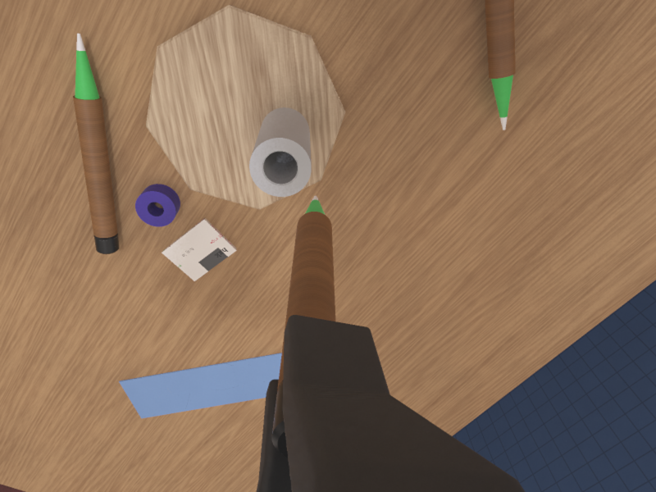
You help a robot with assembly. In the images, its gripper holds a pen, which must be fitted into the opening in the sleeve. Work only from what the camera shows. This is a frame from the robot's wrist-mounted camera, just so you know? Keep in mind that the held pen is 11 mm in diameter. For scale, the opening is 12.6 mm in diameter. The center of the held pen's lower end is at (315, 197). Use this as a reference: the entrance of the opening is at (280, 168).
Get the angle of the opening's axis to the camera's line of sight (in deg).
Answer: 20

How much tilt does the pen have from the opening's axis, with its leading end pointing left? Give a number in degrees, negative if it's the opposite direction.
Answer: -2

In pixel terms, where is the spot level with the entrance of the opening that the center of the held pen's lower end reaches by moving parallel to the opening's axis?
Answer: (315, 190)

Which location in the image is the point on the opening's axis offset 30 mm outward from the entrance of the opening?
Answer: (275, 201)

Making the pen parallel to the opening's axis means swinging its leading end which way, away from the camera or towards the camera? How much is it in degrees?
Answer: 1° towards

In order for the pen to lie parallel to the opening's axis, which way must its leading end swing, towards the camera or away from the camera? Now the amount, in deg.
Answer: 1° towards

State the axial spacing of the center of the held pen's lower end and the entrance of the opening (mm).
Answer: 6.2

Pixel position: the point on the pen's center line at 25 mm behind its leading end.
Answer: (314, 227)

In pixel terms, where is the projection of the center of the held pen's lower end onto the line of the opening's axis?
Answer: (279, 174)

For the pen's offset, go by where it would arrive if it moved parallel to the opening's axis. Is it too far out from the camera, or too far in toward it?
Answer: Too far out from the camera, 8.1 mm.

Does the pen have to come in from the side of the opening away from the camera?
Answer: Yes

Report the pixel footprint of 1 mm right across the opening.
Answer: 2.8

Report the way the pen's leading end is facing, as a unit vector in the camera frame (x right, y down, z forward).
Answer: [-0.01, -0.48, 0.88]
